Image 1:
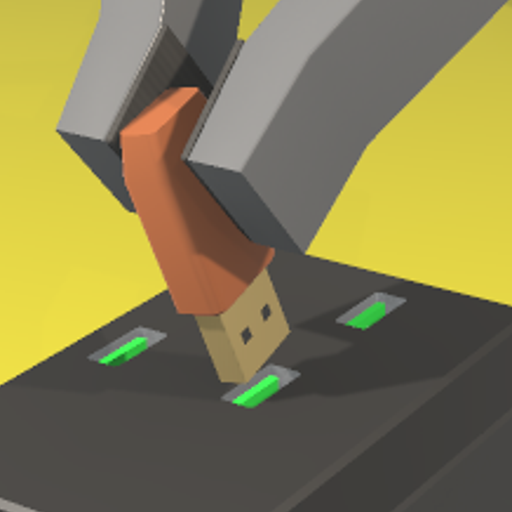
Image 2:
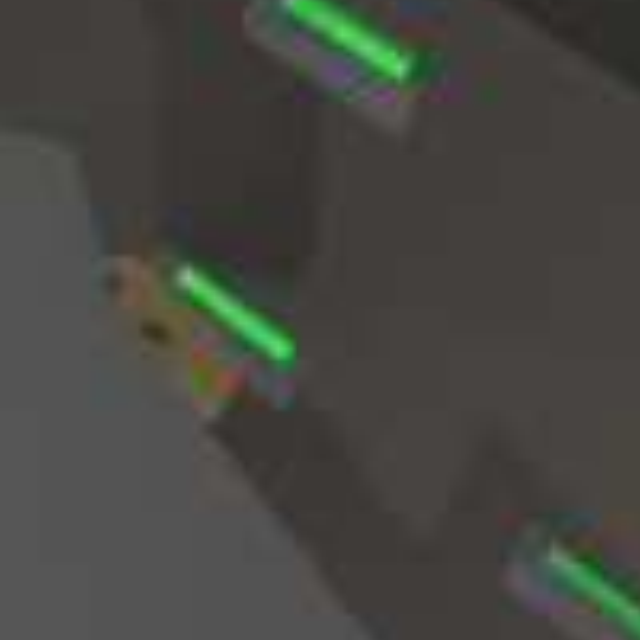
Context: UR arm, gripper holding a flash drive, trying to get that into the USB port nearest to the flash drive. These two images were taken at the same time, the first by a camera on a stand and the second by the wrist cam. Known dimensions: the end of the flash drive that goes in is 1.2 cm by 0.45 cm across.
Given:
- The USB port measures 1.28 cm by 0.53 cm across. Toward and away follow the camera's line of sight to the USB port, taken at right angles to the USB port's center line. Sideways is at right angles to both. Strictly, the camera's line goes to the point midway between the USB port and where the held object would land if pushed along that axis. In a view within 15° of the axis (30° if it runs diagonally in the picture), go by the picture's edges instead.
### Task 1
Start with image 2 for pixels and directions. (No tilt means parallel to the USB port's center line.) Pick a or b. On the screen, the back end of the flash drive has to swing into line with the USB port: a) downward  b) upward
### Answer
a
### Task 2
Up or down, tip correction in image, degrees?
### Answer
Up 20°
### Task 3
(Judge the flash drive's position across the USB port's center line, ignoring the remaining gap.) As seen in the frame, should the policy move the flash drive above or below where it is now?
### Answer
Below
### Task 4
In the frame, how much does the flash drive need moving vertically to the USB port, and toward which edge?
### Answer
1 mm, toward the bottom edge
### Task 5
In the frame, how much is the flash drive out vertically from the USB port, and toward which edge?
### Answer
1 mm, toward the top edge
